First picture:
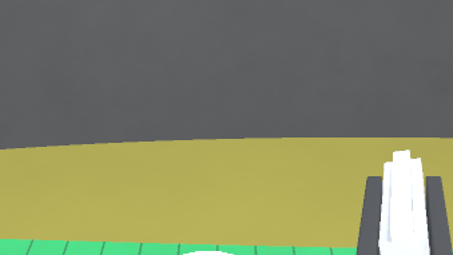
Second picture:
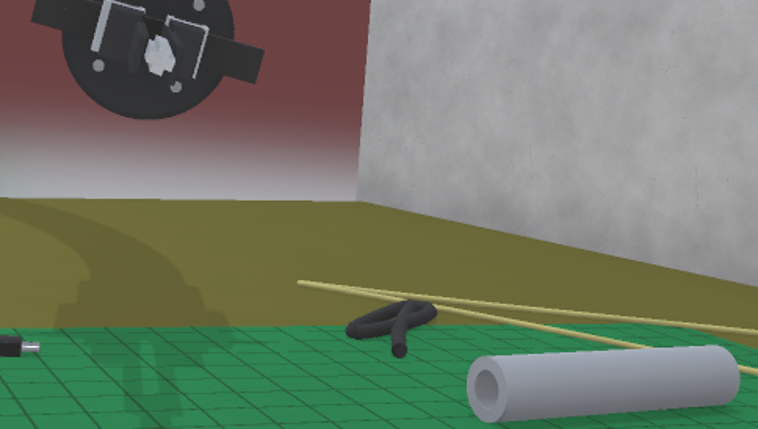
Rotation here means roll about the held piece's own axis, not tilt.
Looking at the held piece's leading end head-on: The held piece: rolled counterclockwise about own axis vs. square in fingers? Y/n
No

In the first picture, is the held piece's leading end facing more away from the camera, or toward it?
Away

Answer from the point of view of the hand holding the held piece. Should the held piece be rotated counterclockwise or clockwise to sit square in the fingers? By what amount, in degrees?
Clockwise, 8 degrees

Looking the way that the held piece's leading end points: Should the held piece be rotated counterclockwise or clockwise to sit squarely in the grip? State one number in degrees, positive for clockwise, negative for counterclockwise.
8

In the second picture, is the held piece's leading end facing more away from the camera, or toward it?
Toward

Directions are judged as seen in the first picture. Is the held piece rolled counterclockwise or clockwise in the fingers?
Counterclockwise
